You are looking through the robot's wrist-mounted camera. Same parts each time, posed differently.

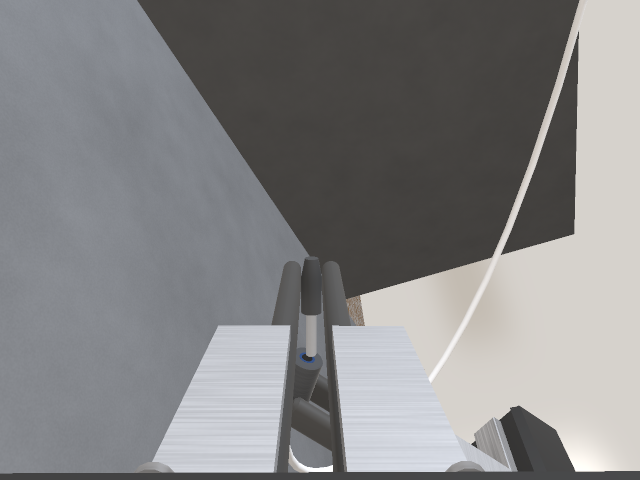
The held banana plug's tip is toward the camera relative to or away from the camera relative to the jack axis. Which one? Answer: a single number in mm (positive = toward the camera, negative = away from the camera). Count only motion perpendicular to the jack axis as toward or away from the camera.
+9
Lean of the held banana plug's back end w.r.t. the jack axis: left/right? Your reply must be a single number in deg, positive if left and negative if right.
+17.5
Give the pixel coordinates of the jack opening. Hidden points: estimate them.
(307, 357)

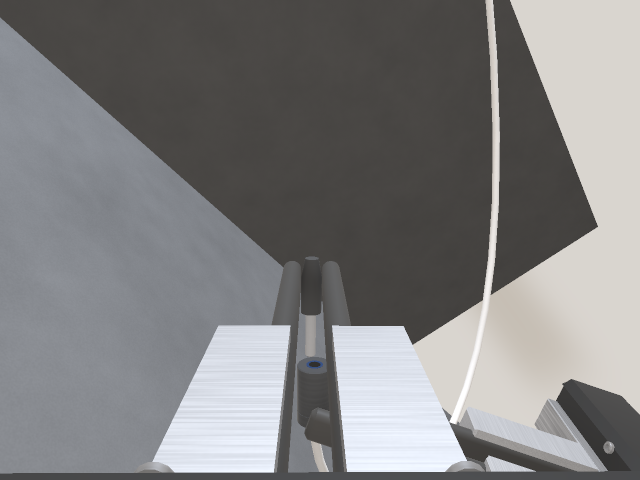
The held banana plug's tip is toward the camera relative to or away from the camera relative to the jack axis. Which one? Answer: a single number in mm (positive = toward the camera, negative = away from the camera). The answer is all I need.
+1
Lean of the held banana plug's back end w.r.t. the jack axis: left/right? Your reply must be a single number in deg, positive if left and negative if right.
-0.7
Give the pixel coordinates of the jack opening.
(314, 364)

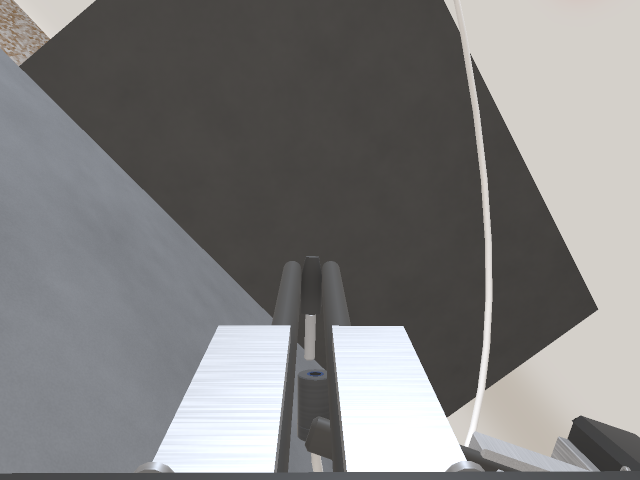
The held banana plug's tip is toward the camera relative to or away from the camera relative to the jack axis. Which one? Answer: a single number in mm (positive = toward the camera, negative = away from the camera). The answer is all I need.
+5
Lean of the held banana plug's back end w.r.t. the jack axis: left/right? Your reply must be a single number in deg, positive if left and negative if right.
-1.3
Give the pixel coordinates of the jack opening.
(315, 373)

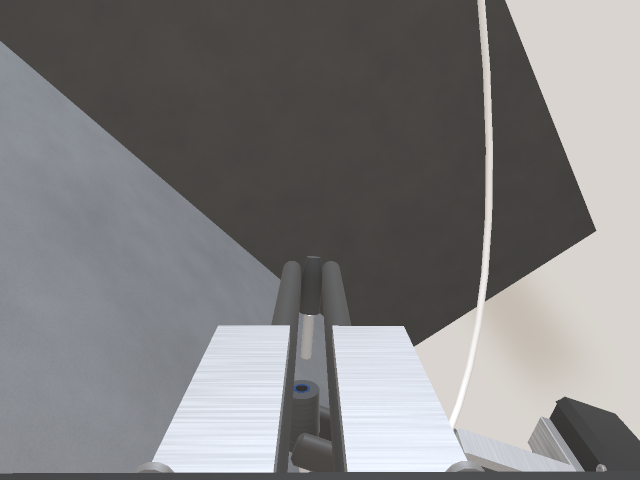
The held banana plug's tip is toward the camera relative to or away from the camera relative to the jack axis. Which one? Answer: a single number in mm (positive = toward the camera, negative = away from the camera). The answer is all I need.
0
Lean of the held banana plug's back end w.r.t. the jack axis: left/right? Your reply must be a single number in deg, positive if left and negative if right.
-4.3
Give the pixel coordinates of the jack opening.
(301, 388)

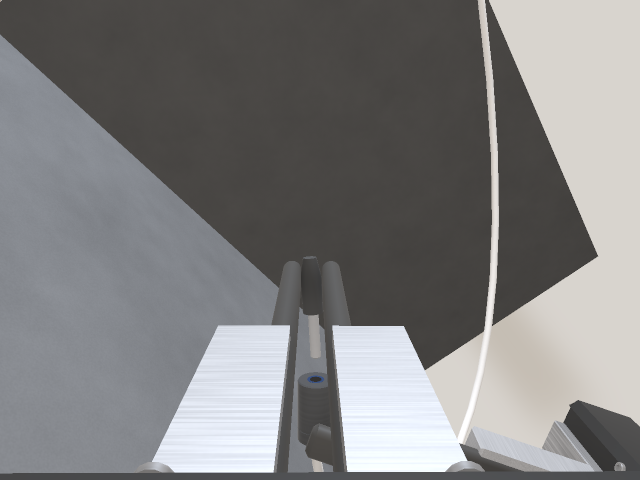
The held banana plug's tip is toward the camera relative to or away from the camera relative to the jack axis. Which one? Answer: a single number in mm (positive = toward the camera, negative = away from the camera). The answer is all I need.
-1
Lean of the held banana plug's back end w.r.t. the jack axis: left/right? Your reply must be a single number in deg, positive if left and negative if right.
+3.8
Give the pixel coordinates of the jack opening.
(315, 379)

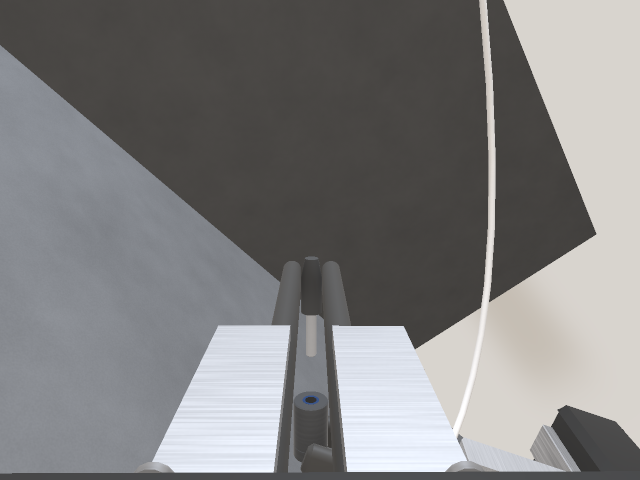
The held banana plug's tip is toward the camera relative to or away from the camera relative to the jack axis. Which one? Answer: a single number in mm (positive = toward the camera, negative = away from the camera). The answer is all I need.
0
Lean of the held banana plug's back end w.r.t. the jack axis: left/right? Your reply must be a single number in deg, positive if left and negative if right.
0.0
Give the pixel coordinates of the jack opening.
(310, 399)

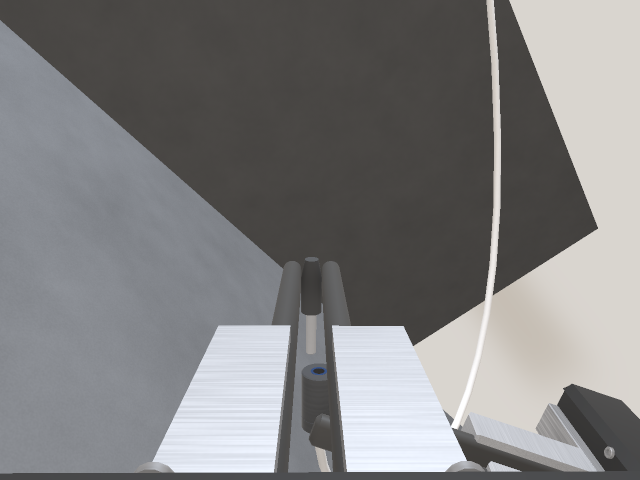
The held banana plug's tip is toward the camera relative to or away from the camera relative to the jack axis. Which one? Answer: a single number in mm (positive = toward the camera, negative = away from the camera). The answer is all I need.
0
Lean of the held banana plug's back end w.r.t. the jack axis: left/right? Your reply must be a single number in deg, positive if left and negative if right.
-0.2
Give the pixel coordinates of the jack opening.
(318, 371)

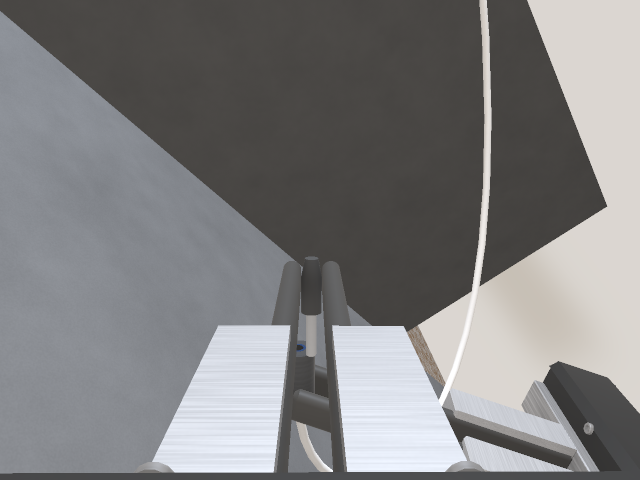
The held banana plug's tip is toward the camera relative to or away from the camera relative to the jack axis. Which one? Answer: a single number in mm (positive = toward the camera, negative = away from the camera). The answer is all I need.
+8
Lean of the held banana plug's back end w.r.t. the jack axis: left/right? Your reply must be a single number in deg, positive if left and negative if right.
-0.6
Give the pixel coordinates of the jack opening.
(297, 347)
